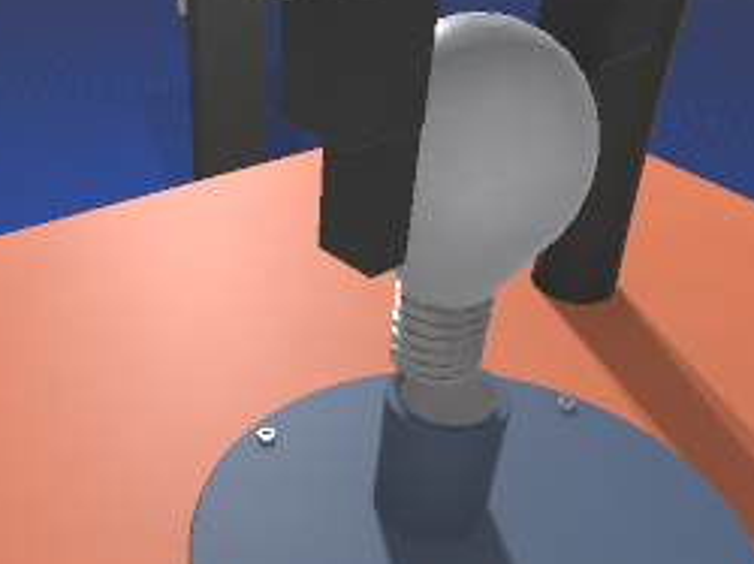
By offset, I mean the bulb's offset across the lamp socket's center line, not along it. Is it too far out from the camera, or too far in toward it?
Too far out from the camera, 10.1 mm.
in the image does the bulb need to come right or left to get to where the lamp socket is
right
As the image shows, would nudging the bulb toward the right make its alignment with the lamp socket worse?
No
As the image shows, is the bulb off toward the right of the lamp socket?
No
